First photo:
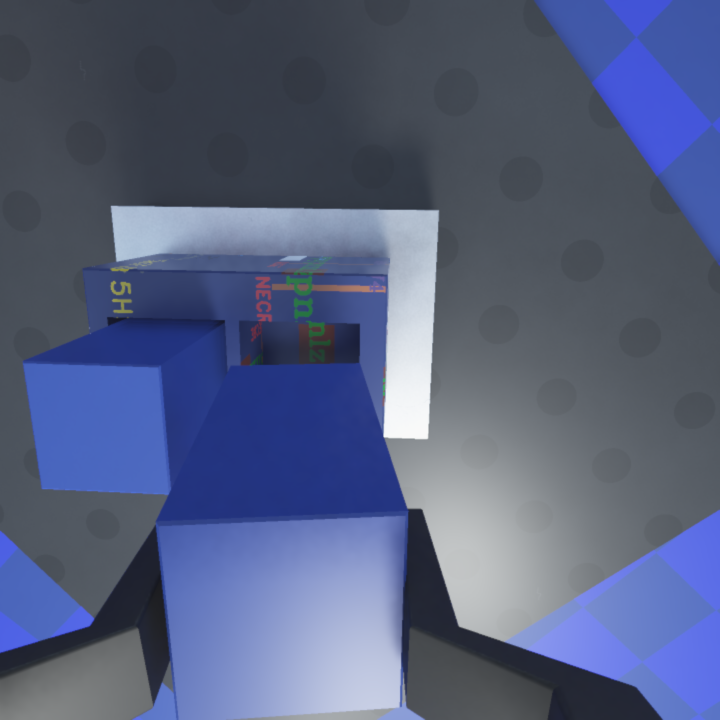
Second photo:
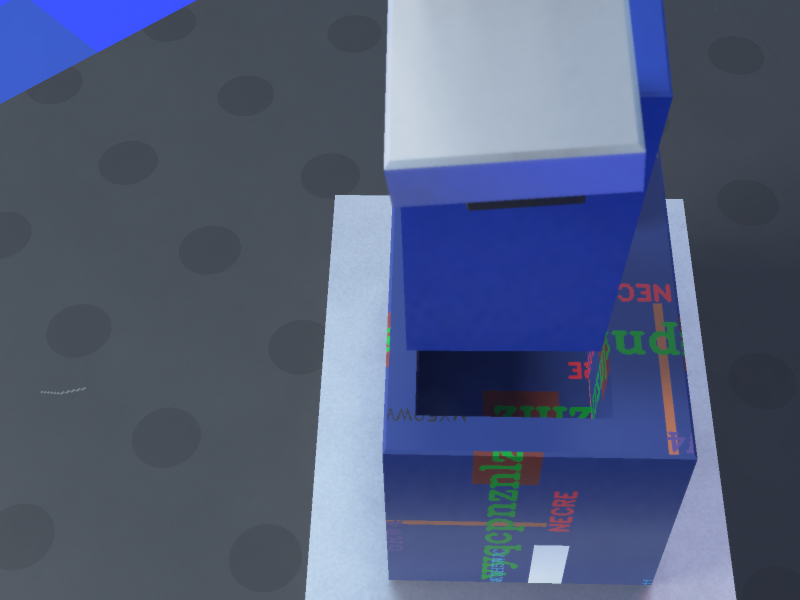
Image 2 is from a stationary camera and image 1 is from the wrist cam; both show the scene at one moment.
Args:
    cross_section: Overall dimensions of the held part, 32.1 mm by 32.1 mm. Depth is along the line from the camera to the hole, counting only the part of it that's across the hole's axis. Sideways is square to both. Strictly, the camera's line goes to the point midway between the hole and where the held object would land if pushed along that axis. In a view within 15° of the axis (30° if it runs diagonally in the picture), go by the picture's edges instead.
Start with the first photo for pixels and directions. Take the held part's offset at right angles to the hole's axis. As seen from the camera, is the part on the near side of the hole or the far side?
far
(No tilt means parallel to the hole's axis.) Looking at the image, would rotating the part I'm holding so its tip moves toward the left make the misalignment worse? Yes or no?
Yes
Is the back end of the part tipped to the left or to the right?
right
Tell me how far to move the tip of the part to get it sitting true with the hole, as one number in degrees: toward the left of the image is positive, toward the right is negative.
-8°
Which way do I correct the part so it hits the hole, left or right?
left
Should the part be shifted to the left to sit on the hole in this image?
Yes
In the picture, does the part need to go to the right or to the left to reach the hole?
It needs to go to the left.
